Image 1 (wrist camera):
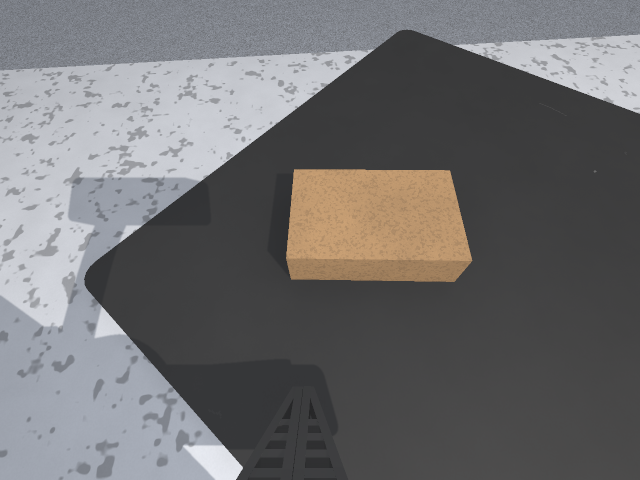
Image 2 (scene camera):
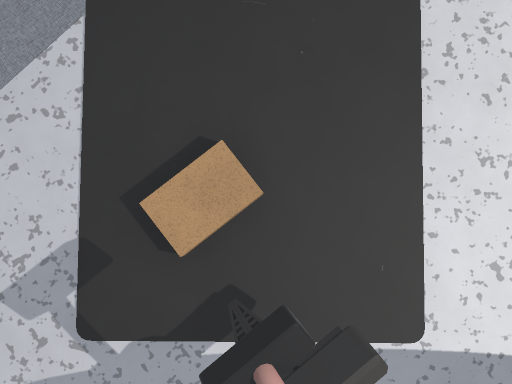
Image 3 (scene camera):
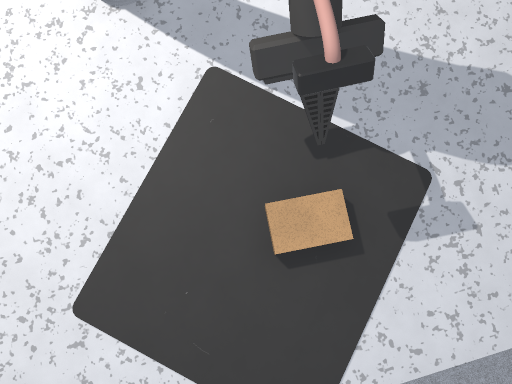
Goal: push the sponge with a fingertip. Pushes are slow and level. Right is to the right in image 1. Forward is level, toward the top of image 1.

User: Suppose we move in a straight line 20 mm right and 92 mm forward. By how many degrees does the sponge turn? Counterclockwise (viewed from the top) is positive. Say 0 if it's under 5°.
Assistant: -17

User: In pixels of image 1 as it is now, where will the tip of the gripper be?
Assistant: (341, 220)

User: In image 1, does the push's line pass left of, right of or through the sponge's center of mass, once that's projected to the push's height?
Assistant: Left of it
